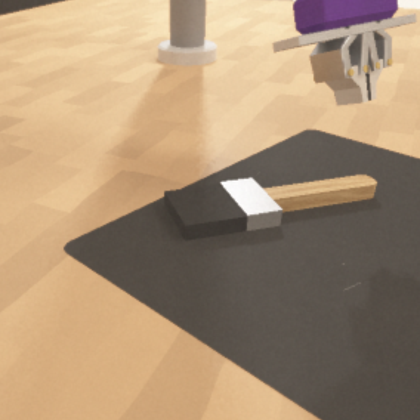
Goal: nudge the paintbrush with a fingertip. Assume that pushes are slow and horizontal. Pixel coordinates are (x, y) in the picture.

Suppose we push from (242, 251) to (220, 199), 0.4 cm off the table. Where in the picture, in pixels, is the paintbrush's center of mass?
(257, 202)

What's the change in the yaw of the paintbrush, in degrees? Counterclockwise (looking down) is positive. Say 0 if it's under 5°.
-34
